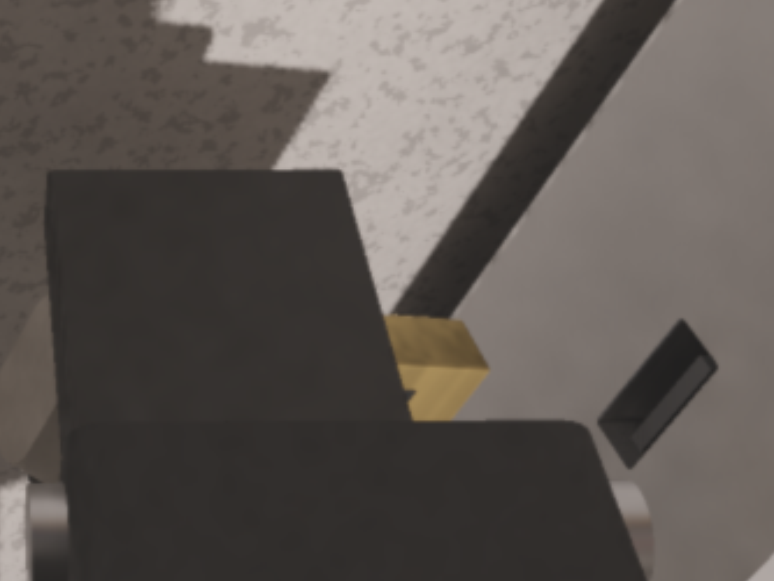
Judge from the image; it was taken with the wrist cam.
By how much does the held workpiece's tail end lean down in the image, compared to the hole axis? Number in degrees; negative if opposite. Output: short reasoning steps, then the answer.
Leading end at (434, 400)
30 mm back along its center line: (49, 380)
If it were straight, that would be at (52, 414)
The difference has a component of 33.8 px up in the image
At about 16.28 px/mm, that's 33.8 / 16.28 = 2.1 mm
Its tail end leans asin(2.1 / 30) = 4° that way, so its leading end points down in the image
Answer: -4

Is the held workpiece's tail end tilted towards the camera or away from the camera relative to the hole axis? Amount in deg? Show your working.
If it were straight, the held workpiece would be seen about 50° from end-on
It's seen about 51° from end-on
Its tail end leans 51 - 50 = 1° away from the camera, so its leading end points towards the camera
Answer: 1° away

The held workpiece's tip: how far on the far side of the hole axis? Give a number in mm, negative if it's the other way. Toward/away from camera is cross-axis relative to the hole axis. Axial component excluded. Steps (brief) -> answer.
Leading end at (434, 400), hole at (655, 394)
Gap along the axis ≈ 21.2 mm
Pushed straight in, it lands at (663, 391)
Its miss has a component of 9.1 px towards the camera
Scale that way ≈ 10.41 px/mm
Offset = 9.1 / 10.41 = 0.9 mm
Answer: -0.9

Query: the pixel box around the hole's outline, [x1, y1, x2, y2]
[594, 315, 720, 472]

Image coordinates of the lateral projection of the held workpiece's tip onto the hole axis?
(427, 403)
